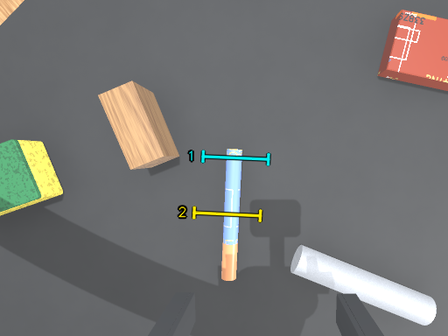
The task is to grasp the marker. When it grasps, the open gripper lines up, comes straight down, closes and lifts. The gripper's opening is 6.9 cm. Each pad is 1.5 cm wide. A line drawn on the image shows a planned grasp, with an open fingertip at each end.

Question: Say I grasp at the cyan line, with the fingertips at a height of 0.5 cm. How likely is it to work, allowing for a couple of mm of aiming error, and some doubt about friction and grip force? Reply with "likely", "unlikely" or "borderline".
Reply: likely
